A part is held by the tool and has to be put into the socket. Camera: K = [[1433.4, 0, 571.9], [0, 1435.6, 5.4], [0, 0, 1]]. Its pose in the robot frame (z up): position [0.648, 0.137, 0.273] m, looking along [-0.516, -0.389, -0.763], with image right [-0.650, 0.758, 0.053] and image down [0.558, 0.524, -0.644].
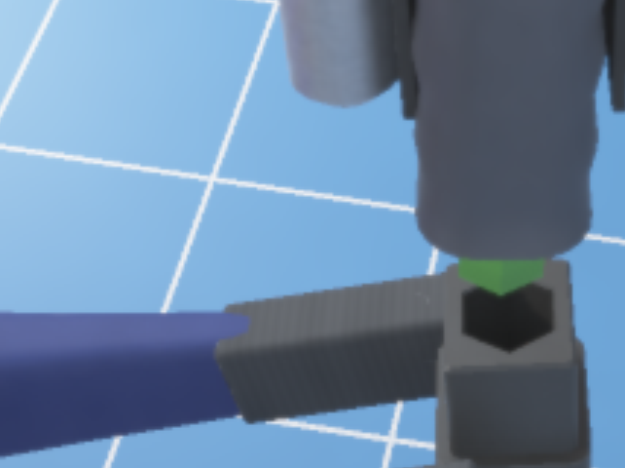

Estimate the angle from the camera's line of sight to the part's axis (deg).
43
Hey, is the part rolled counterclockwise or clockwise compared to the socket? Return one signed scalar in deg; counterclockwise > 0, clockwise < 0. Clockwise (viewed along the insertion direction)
0
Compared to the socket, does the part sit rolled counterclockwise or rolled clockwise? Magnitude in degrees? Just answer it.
0 deg
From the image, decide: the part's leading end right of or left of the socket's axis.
Left
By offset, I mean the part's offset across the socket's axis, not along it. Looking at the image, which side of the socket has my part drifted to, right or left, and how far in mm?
Left, 0.6 mm
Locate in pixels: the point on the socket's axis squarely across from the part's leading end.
[505, 225]
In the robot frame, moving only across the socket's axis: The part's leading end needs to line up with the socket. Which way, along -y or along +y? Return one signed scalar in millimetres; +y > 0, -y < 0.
-2.4
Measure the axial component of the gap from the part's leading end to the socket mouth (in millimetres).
11.3
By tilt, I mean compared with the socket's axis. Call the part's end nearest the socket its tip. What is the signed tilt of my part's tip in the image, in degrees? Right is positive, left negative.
-3°
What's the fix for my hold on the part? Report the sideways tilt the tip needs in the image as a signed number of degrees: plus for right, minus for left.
3°
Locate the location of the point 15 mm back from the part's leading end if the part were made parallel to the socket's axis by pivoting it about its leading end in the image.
[494, 131]
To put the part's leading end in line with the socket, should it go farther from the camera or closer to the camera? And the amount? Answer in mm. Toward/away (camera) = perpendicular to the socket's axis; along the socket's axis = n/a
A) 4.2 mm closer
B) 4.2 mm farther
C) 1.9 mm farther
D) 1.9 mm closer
B
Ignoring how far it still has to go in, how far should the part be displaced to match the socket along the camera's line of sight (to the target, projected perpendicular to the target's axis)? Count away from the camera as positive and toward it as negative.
+4.2 mm
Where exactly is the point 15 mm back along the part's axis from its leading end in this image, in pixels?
[504, 132]
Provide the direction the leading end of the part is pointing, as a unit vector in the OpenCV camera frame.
[-0.05, 0.80, 0.59]
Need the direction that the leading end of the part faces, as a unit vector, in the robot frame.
[0.17, 0.15, -0.97]
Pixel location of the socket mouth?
[508, 310]
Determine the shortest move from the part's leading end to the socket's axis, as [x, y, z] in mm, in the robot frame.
[-3.4, -2.4, -1.0]
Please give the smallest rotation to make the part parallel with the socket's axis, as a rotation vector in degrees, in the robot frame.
[2, 2, 1]
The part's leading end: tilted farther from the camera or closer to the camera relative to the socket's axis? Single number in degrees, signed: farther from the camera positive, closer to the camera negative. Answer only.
1
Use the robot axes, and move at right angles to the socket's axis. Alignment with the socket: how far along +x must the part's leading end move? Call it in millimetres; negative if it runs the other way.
-3.4
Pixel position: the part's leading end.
[500, 260]
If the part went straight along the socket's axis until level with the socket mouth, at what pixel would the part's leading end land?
[503, 345]
